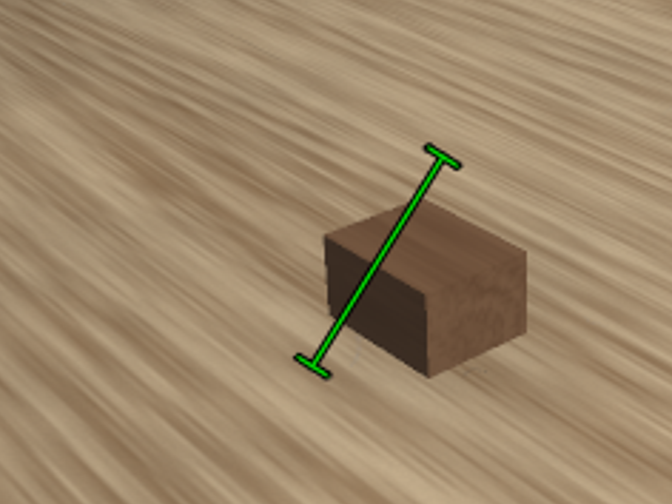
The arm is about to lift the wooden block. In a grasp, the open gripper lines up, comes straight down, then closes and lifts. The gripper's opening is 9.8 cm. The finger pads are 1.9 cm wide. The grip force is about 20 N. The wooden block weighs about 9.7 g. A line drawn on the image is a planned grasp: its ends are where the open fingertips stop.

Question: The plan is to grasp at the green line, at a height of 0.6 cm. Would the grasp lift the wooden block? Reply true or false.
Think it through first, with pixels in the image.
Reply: Open fingertips: (312, 366) and (442, 156)
Way in: clear.
The fingers overlap it by 1.3 cm from their tips.
They meet a corner or a slope.
That's too steep for friction to hold.
Answer: false
